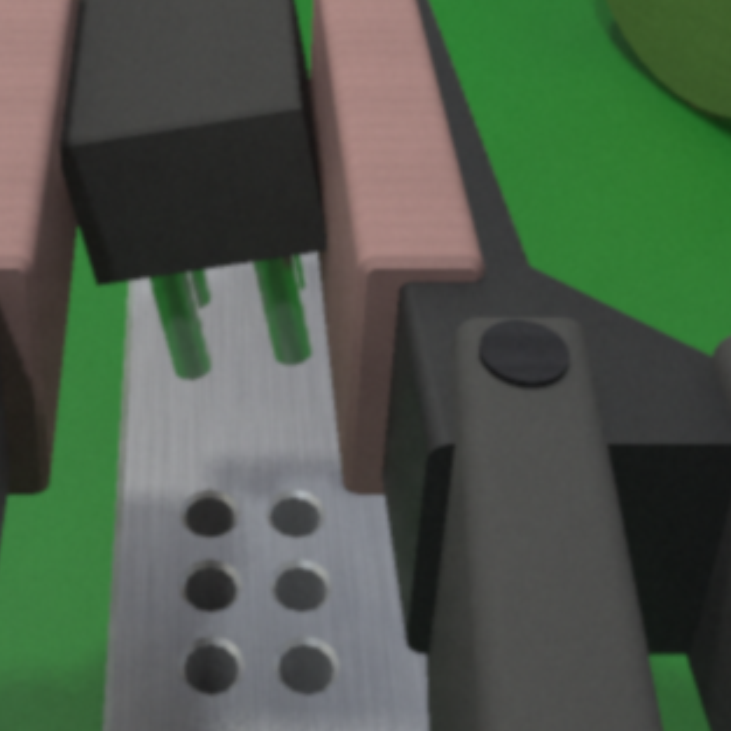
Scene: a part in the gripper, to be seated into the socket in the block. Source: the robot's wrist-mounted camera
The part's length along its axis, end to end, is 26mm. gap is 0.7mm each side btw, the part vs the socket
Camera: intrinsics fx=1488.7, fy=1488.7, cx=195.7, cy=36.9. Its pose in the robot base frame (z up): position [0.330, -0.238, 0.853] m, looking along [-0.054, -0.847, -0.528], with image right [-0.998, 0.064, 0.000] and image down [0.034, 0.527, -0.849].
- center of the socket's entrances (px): (255, 585)
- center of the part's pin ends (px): (240, 291)
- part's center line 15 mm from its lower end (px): (206, 147)
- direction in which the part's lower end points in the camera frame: [0.19, 0.84, 0.51]
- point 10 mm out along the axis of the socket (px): (258, 508)
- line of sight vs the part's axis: 50°
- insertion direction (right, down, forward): [0.00, 0.85, 0.53]
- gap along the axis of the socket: 0.0276 m
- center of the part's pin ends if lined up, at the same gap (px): (262, 357)
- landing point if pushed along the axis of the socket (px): (235, 515)
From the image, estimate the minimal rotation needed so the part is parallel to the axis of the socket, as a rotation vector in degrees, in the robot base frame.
[-1, -11, 0]
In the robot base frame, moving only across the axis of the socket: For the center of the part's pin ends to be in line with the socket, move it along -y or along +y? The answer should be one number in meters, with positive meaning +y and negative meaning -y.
+0.0078
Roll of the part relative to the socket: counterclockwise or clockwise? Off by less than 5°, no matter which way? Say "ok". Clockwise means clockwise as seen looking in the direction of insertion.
ok
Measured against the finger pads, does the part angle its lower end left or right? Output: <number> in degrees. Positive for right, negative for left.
+11
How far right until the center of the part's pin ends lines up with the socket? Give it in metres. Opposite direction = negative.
+0.0020
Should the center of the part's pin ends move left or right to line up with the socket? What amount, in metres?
0.0020 m right
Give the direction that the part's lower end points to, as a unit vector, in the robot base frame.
[-0.19, 0.02, -0.98]
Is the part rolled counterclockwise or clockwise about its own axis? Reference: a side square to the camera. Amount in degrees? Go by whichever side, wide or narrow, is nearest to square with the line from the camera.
7° clockwise
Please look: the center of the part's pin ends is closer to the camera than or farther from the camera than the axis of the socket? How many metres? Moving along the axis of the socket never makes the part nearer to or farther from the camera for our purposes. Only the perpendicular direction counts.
0.0077 m farther
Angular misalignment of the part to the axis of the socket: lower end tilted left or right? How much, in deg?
11° right
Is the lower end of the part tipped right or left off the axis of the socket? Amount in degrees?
11° right
